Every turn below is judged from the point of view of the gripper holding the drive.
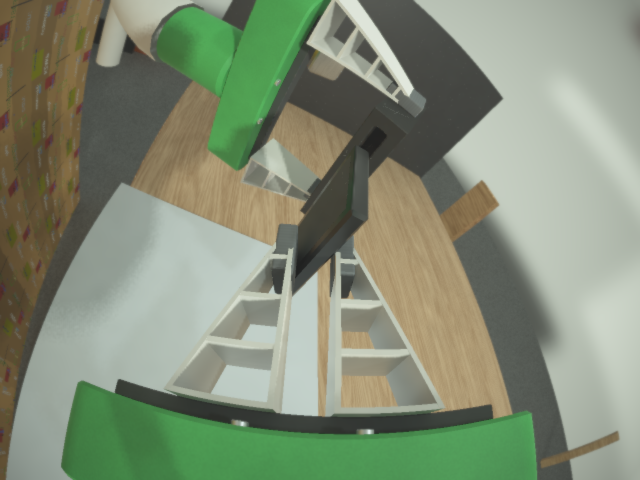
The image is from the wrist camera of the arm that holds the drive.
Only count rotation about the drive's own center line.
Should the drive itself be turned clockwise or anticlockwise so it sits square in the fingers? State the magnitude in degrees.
Anticlockwise, 25°

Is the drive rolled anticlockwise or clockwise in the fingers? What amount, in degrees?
Clockwise, 25°
